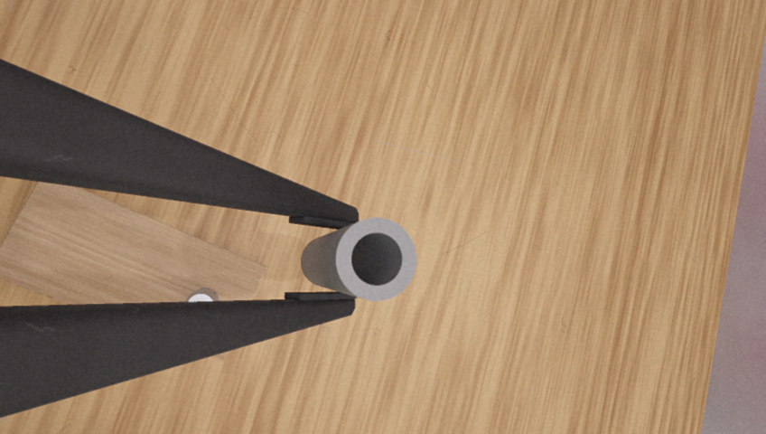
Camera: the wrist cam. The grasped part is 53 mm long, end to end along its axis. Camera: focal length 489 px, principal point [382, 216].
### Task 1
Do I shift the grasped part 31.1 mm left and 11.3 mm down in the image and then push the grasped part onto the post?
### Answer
Yes. It's already straight, so go ahead.
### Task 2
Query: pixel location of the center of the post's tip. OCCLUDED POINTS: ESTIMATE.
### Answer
[200, 307]
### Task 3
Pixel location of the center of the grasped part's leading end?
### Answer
[325, 261]
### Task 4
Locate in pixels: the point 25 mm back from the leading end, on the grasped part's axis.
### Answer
[343, 260]
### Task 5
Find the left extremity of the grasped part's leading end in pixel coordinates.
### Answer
[300, 261]
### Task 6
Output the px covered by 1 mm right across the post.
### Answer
4.3
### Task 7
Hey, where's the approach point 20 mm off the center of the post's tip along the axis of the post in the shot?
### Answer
[193, 314]
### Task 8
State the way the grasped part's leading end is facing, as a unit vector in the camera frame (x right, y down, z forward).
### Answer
[-0.27, 0.09, 0.96]
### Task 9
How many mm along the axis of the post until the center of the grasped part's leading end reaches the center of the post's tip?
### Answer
Hard to tell from nearly end-on: about 0 to 5 mm. A look from the side would help.
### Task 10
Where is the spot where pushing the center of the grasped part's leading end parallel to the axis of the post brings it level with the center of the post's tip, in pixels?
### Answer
[325, 261]
